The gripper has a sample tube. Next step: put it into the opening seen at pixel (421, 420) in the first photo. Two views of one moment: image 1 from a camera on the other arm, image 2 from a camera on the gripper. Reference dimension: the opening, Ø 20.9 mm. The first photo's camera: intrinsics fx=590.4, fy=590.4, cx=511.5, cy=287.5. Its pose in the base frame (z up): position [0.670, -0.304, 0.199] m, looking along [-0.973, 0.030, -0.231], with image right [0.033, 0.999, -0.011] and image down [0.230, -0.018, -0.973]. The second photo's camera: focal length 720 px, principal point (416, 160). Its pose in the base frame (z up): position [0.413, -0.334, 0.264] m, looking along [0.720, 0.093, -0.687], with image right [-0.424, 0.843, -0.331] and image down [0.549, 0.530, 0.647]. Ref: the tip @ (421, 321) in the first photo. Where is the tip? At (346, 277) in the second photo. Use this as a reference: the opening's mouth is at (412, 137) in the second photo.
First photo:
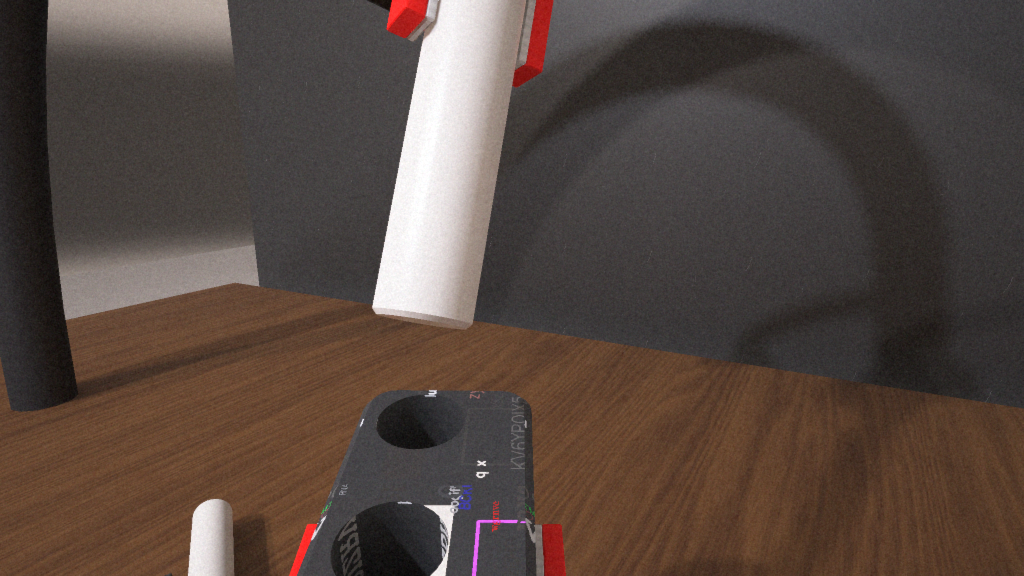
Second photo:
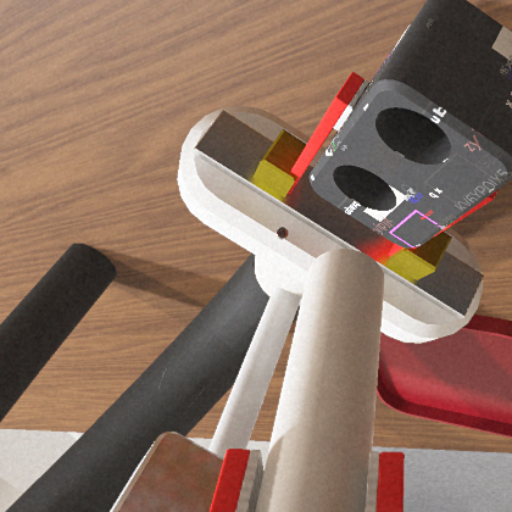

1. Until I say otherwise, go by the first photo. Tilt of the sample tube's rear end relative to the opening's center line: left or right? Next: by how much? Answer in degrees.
Right, 14 deg
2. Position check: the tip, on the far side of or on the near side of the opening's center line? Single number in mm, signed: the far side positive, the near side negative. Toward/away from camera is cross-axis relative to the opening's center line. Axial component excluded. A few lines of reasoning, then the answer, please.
The first photo: tip at (421, 321), opening at (421, 420)
The second photo: tip at (346, 277), opening at (412, 137)
Let g be the gap along the axis, d the offset away from the first photo's camera, and s the offset to the right in the first photo
s ≈ 1.6 mm
In the first photo it looks 17.9 mm out along the axis: 0.8 g + 0.6 d = 17.9
In the second photo it looks 37.9 mm out along the axis: 0.83 g - 0.56 d - 0.03 s = 37.9
Solving: g = 34.7 mm, d = -16.4 mm
Answer: -16.4
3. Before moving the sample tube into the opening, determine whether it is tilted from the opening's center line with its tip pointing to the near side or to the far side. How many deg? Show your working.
If it were straight, the sample tube would be seen about 63° from end-on
It's seen about 93° from end-on
Its rear end leans 93 - 63 = 30° to the far side, so its tip points to the near side
Answer: Near side, 30 deg
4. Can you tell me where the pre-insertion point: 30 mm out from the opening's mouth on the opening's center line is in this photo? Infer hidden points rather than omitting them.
(412, 306)
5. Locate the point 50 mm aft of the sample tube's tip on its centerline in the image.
(466, 73)
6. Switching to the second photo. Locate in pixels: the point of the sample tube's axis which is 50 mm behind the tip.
(321, 450)
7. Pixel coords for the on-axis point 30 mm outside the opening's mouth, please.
(359, 232)
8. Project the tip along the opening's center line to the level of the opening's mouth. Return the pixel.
(404, 171)
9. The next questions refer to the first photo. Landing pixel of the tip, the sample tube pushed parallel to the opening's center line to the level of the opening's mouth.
(432, 466)
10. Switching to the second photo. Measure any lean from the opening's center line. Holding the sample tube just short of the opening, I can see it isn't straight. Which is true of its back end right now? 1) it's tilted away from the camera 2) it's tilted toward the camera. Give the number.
2
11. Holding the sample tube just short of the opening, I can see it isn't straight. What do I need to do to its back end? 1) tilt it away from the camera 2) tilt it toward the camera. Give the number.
1
